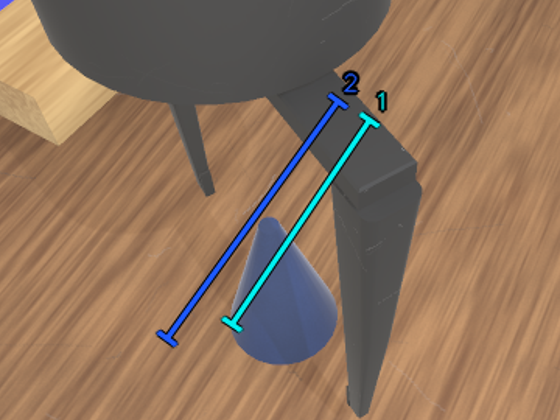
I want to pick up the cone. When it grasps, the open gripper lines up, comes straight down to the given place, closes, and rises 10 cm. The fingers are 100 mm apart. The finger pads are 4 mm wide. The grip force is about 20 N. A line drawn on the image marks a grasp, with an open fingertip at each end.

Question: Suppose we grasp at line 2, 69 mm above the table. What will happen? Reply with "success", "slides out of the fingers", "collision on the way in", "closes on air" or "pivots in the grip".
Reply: closes on air
